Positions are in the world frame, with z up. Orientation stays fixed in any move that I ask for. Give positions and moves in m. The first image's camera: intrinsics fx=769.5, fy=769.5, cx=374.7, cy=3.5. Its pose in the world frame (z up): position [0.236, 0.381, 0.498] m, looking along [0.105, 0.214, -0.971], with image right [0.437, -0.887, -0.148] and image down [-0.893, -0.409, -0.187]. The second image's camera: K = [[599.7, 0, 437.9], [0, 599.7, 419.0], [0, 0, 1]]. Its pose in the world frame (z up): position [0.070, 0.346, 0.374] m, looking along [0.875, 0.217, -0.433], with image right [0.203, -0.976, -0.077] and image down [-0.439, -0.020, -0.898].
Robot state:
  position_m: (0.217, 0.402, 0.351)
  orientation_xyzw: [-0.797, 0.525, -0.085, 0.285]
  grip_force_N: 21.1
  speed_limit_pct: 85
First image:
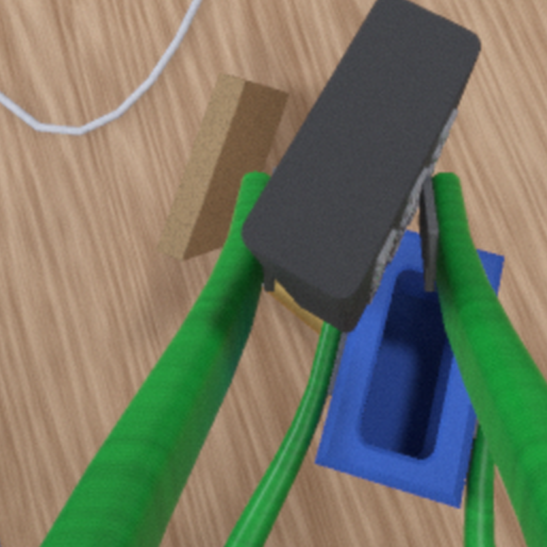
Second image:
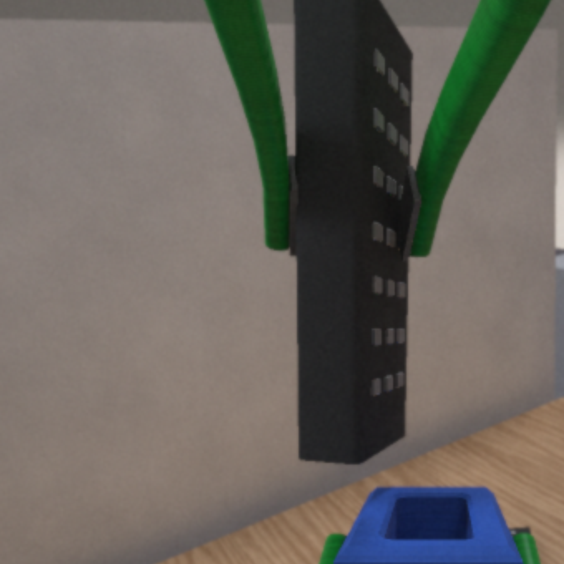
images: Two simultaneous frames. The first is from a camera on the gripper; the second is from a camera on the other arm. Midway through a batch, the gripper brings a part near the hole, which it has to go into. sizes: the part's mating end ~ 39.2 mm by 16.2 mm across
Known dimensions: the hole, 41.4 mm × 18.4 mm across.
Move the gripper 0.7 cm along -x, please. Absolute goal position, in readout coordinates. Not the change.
(0.210, 0.402, 0.351)

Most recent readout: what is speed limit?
85%
